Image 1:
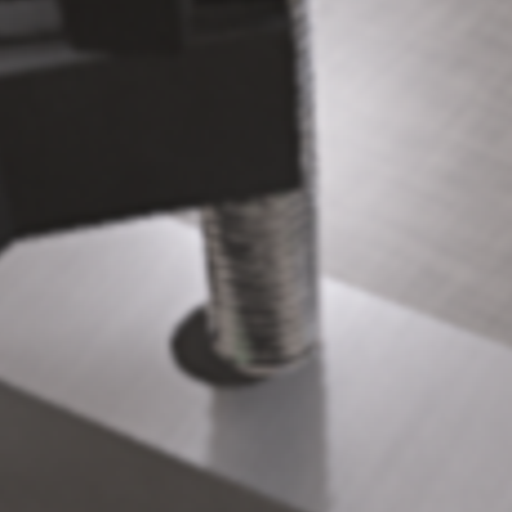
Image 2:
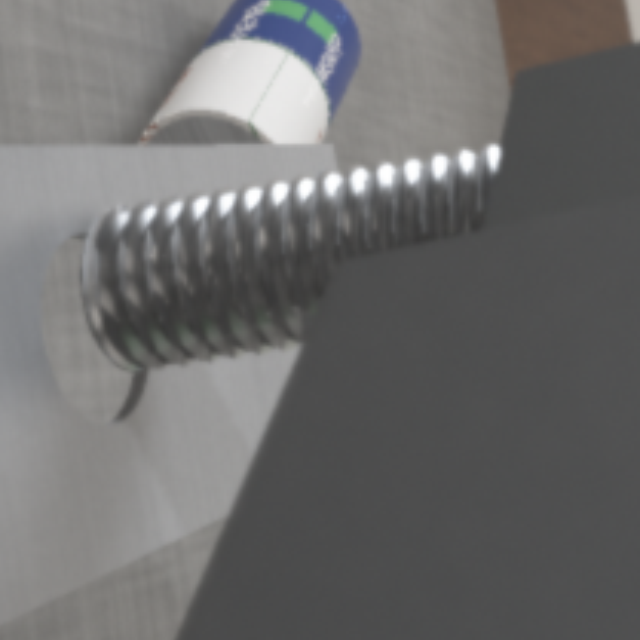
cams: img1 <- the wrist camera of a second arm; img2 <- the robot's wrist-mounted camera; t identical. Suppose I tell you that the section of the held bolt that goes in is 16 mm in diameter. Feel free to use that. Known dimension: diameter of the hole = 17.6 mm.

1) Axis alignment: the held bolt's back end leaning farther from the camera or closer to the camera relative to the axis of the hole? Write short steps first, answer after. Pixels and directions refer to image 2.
If it were straight, the held bolt would be seen about 60° from end-on
It's seen about 62° from end-on
Its back end leans 62 - 60 = 2° farther from the camera, so its tip points closer to the camera
Answer: Farther

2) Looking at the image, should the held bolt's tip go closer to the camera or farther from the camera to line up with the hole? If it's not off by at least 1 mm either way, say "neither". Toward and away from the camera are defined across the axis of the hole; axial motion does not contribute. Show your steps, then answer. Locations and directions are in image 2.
Image 2: tip at [120, 289], hole at [98, 328]
Image 1: tip at [267, 333], hole at [232, 341]
Let g be the gap along the axis, d the offset away from image 2's camera, and s the offset downward in image 2
s ≈ -3.1 mm
In image 2 it looks 2.5 mm out along the axis: 0.86 g + 0.51 d + 0.01 s = 2.5
In image 1 it looks 0.6 mm out along the axis: 0.69 g - 0.41 d - 0.6 s = 0.6
Solving: g = 0.6 mm, d = 4.0 mm
Answer: Closer

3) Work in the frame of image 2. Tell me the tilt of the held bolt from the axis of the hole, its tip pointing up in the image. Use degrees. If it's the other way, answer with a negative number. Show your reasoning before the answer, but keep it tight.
Tip at [120, 289]
20 mm back along its center line: [323, 257]
If it were straight, that would be at [318, 247]
The difference has a component of 10.6 px down in the image
At about 10.96 px/mm, that's 10.6 / 10.96 = 1.0 mm
Its back end leans asin(1.0 / 20) = 3° that way, so its tip points up in the image
Answer: 3
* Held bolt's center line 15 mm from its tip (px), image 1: [262, 260]
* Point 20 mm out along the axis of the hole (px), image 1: [221, 236]
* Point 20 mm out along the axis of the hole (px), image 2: [301, 286]
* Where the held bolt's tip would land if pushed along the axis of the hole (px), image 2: [115, 290]
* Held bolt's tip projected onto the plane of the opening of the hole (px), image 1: [267, 336]

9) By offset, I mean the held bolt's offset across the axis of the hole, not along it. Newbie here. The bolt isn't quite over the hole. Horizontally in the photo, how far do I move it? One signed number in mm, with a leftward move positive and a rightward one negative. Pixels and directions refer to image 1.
+5.0 mm

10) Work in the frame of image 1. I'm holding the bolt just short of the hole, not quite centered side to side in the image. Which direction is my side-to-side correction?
Leftward.
